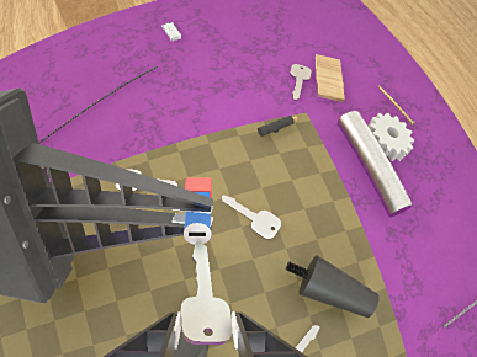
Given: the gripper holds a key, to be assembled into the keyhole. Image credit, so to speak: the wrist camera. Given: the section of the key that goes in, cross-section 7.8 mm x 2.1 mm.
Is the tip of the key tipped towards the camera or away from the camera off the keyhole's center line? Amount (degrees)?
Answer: 7.7 degrees towards
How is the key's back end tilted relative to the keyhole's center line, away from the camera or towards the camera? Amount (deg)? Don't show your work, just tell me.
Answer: 7.7 degrees away
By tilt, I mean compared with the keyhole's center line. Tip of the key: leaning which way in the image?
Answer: Left
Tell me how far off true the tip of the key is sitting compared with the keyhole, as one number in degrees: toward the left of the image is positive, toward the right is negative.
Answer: 5.7°
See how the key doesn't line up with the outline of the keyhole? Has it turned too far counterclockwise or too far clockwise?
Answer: clockwise
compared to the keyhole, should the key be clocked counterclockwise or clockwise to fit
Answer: counterclockwise
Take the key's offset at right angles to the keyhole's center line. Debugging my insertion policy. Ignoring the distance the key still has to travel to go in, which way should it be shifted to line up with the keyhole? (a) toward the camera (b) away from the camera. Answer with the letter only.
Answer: a
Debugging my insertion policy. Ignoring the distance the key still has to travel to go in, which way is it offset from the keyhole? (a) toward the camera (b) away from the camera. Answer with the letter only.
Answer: b
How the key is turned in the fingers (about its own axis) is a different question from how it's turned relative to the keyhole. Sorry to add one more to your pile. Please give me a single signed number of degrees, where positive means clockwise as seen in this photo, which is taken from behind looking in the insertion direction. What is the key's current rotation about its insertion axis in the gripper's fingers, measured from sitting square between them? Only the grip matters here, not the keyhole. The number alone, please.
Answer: 11.3
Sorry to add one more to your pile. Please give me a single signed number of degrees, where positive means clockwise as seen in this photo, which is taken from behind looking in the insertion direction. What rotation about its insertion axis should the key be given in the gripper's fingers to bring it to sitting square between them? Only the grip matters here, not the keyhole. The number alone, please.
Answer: -11.3
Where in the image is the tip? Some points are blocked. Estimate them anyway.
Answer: (198, 243)
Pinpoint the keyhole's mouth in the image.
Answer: (197, 234)
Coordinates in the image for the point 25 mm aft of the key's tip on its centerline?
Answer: (202, 283)
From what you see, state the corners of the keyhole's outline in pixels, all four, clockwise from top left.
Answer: (188, 231), (205, 231), (206, 236), (188, 236)
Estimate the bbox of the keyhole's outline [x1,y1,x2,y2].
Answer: [188, 231, 206, 236]
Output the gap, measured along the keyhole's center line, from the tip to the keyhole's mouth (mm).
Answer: 1.9
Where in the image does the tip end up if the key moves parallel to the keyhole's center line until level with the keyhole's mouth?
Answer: (198, 240)
